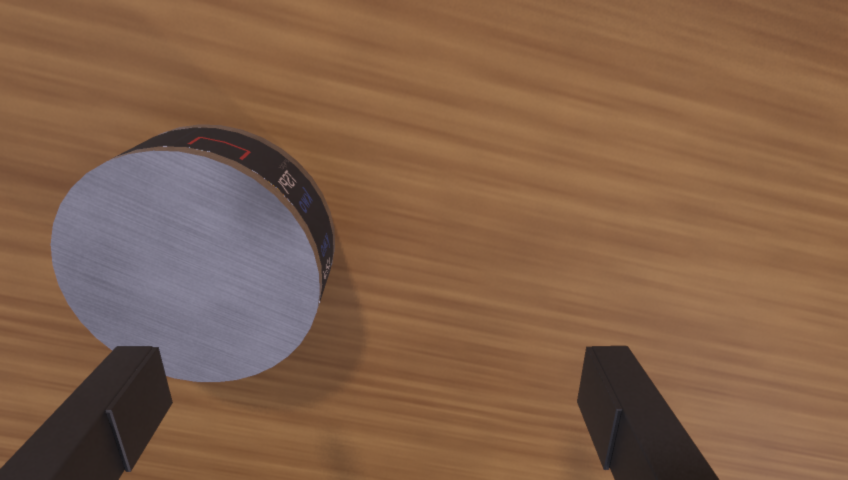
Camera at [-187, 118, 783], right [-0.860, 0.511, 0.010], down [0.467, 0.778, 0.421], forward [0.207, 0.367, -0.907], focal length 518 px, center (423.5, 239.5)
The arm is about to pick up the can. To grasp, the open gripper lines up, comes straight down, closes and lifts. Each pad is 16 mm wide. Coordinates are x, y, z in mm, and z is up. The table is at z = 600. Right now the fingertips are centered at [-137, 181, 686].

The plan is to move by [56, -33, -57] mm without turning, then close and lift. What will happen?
It's held firmly, and lifts cleanly.

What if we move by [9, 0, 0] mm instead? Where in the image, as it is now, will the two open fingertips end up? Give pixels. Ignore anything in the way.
[136, 391] and [545, 390]

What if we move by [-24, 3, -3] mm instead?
[257, 331] and [675, 331]

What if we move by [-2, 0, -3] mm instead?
[179, 363] and [586, 362]

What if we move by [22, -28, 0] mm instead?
[4, 328] and [441, 328]

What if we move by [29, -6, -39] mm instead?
[135, 317] and [449, 317]

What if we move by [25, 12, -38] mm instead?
[185, 353] and [489, 353]

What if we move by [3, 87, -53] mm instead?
[376, 441] and [625, 441]
